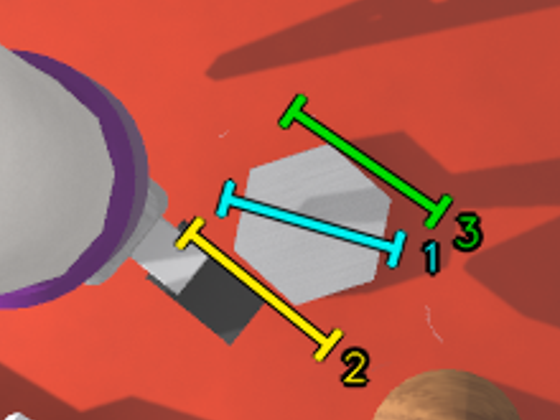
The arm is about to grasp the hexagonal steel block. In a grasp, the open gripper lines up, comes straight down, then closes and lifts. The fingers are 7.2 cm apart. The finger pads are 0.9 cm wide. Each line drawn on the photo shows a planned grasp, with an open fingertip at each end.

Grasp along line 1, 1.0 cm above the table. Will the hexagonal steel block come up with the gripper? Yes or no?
Yes
